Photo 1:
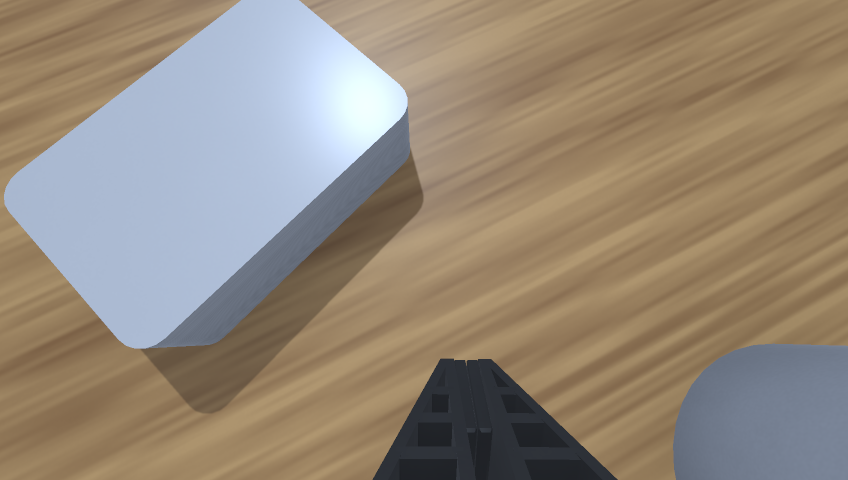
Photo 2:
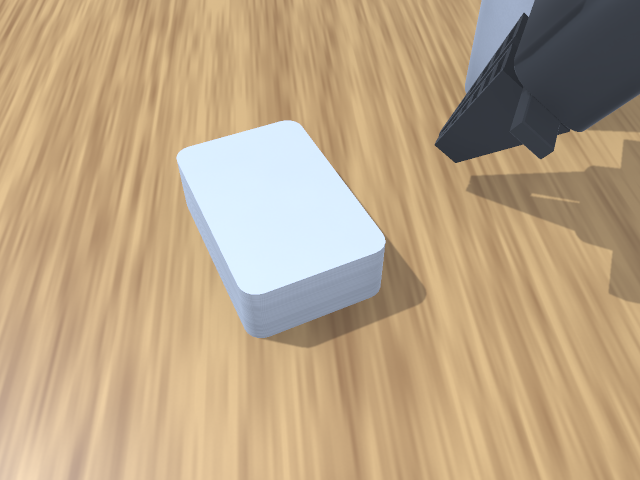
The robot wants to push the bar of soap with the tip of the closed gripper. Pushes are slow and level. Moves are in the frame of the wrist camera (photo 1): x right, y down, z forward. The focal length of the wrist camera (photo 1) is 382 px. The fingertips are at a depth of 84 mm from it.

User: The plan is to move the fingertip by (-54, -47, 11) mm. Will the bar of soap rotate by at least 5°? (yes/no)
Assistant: no
